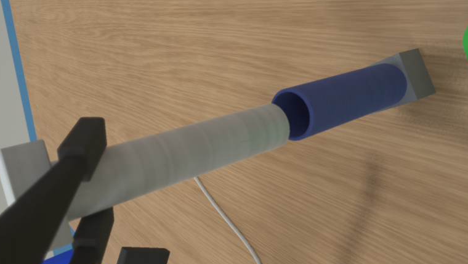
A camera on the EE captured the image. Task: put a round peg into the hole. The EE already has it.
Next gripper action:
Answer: Tilt the round peg's tail end 2° toward the viewer, pivoting on its tip. Move the round peg 0.17 cm toward the top of the picture and 0.50 cm toward the viewer. Then slide it straight in.
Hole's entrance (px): (289, 115)
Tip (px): (272, 125)
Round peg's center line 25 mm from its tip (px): (219, 141)
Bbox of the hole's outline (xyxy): [271, 91, 309, 137]
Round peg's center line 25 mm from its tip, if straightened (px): (221, 142)
